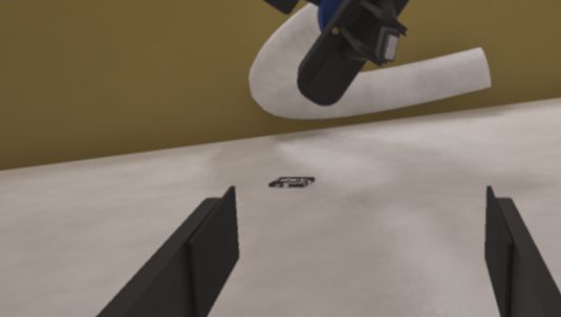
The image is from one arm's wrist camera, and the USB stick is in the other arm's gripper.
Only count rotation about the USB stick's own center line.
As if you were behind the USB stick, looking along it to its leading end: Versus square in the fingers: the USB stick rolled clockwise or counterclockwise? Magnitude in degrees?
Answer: 22.3° clockwise

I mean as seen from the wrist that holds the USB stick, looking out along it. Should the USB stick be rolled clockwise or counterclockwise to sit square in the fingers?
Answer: counterclockwise

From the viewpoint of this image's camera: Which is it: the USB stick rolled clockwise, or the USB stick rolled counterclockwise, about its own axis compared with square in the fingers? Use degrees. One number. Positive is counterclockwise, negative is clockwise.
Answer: 22.3
